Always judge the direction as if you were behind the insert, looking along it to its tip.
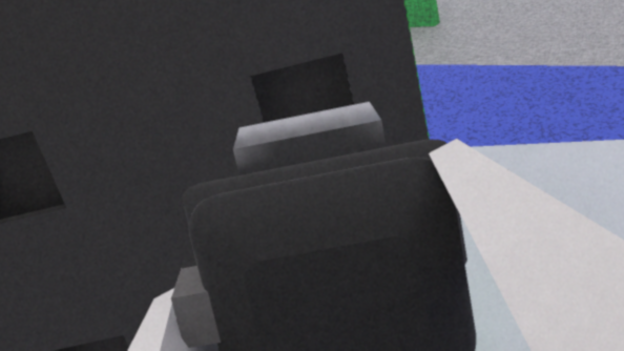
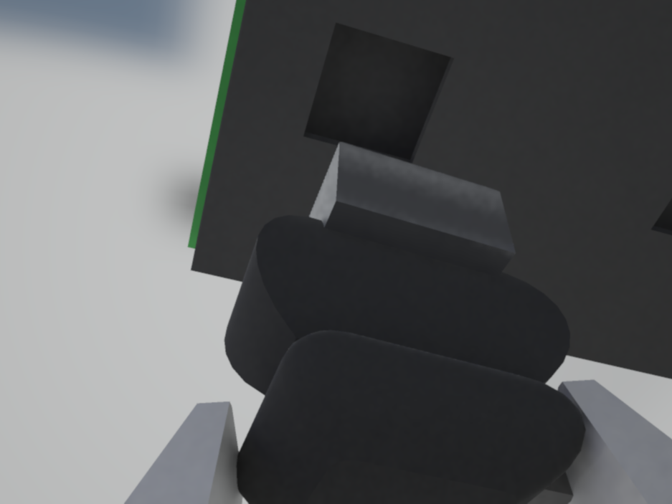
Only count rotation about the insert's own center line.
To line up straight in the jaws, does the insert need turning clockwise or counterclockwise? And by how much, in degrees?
counterclockwise, 20°
